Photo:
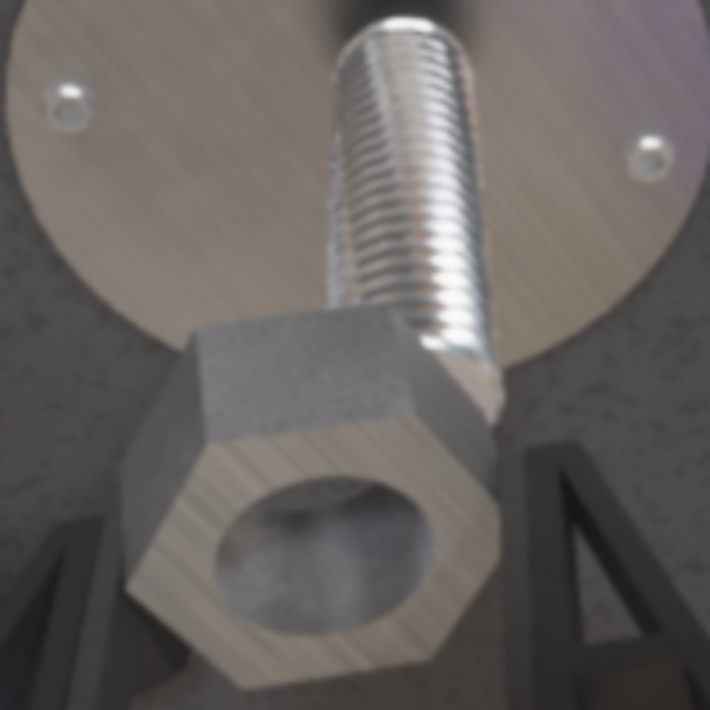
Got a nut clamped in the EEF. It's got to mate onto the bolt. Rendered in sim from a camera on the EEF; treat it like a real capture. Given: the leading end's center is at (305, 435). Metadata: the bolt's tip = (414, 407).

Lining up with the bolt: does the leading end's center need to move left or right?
right
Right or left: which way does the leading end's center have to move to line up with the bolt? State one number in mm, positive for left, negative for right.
-9
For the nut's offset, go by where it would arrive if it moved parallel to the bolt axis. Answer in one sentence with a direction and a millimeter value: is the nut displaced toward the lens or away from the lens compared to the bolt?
It is displaced 7 mm toward the lens.
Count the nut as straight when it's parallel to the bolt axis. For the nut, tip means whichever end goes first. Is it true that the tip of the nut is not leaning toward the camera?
Yes
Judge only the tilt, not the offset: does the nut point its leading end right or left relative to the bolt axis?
left
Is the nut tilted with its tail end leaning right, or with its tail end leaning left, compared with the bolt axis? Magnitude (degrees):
right, 8.0°
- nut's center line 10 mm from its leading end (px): (319, 524)
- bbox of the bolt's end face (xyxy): [331, 344, 495, 466]
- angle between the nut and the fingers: 10.2°
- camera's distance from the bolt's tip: 15.8 cm
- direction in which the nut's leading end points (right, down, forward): [-0.16, -0.53, 0.83]
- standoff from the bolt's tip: 11 mm
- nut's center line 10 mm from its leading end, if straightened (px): (301, 528)
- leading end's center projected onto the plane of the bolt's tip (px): (308, 348)
